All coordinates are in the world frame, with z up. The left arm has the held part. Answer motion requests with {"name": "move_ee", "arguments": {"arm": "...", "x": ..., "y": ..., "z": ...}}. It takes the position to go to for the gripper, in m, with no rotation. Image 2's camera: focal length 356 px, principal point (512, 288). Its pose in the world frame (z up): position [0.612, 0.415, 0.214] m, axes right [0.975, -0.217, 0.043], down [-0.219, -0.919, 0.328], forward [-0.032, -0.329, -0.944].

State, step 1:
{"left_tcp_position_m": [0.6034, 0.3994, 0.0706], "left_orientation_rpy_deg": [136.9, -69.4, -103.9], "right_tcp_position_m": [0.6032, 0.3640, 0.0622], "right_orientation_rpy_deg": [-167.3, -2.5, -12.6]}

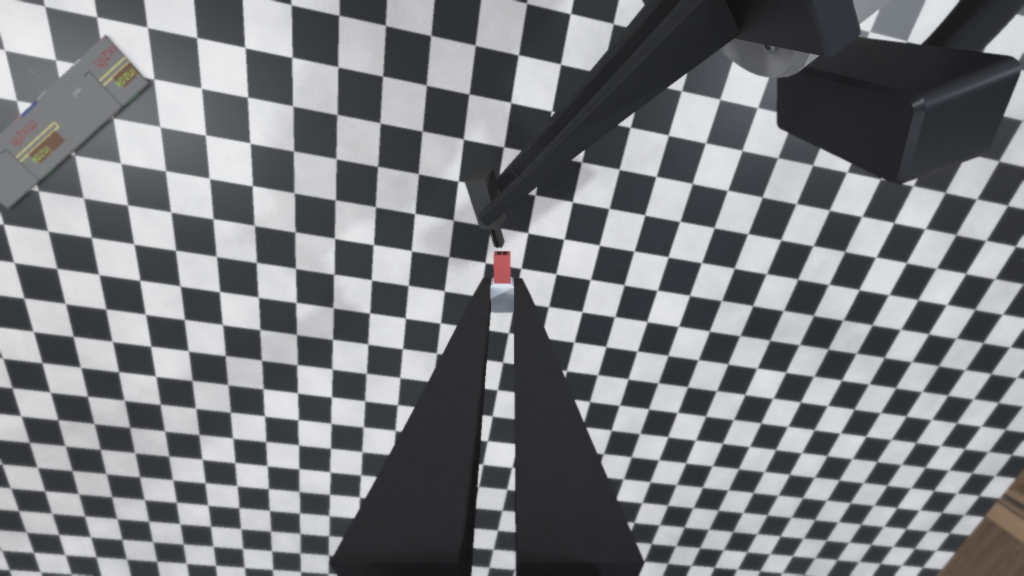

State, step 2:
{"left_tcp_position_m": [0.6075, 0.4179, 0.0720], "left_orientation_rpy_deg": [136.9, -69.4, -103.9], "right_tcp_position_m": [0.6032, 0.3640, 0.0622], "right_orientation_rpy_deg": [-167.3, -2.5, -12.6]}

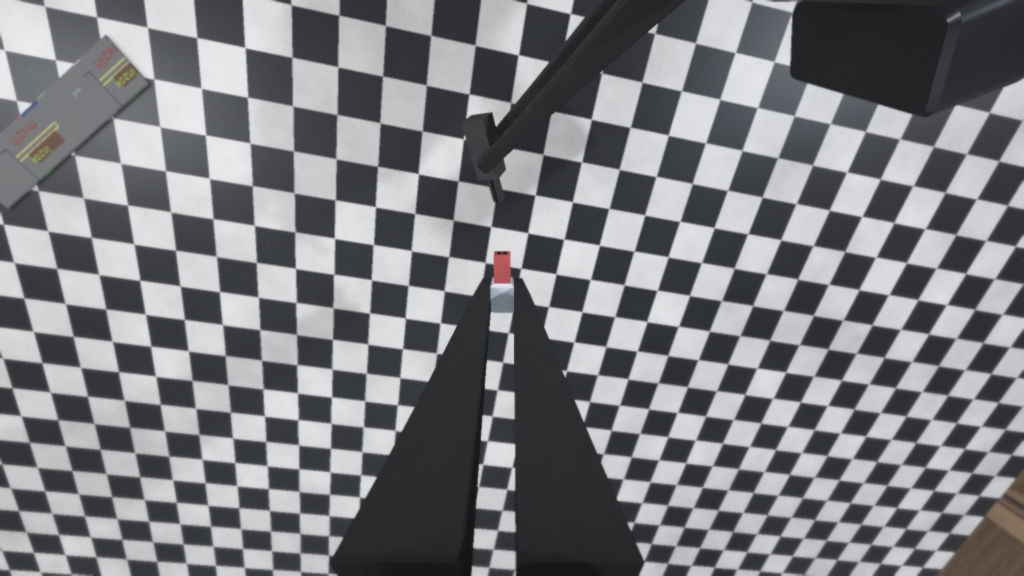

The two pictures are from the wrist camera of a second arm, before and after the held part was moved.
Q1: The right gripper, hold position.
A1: {"name": "move_ee", "arguments": {"arm": "right", "x": 0.6032, "y": 0.3640, "z": 0.0622}}
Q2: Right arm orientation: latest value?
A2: [-167.3, -2.5, -12.6]
